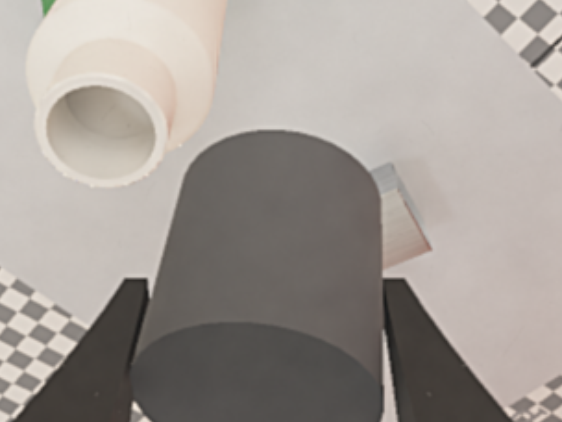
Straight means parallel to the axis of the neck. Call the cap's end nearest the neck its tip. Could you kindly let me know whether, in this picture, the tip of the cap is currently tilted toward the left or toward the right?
The tip is tilted toward the right.

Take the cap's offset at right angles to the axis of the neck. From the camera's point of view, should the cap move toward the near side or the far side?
Toward the far side.

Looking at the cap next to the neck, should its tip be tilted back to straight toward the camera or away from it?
Its tip should be tilted back away from the camera.

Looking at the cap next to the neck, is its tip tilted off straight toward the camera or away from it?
Its tip is tilted off toward the camera.

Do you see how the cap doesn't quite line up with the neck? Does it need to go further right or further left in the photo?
It needs to go further left.

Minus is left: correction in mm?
-30 mm
